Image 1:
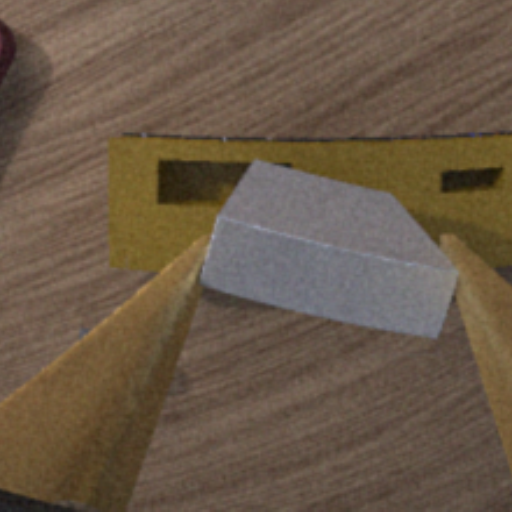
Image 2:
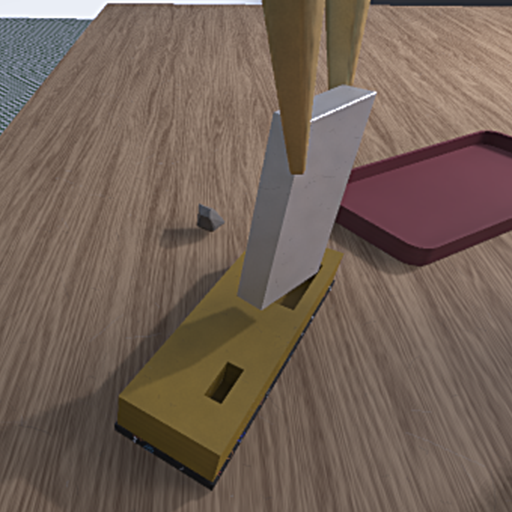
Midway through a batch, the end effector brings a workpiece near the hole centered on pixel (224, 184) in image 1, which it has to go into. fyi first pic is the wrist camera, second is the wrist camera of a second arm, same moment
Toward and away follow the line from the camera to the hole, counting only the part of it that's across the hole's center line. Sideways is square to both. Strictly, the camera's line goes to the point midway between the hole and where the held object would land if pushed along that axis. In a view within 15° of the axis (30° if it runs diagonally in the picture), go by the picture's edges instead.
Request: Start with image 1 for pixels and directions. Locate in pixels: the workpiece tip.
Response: [317, 197]
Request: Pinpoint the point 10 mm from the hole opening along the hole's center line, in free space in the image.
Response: [220, 188]
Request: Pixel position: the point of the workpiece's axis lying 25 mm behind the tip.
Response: [320, 214]
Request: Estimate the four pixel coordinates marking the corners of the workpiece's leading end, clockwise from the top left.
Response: [254, 158], [391, 193], [379, 234], [243, 199]
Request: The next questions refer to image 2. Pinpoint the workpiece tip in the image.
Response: [278, 283]
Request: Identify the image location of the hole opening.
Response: [294, 280]
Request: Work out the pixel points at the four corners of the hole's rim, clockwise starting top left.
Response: [294, 255], [323, 265], [293, 310], [262, 298]
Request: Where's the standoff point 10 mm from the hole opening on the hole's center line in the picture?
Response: [299, 266]
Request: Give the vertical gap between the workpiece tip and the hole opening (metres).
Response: 0.018
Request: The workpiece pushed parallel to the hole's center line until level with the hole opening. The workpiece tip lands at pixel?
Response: [269, 311]
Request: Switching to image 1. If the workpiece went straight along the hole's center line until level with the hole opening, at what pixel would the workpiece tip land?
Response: [316, 190]
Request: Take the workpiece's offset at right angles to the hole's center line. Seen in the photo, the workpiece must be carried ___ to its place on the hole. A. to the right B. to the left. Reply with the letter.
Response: B
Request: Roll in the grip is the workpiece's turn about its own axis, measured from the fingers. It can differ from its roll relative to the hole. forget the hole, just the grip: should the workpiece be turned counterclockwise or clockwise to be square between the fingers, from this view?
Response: counterclockwise
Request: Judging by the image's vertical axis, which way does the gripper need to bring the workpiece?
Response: Up
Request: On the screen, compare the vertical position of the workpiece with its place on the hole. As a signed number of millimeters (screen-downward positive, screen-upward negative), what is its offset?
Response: +1 mm
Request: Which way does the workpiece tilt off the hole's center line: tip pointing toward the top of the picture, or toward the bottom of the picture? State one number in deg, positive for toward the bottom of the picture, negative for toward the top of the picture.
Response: -2
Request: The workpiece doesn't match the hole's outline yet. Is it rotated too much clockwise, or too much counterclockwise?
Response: It's rotated too much clockwise.
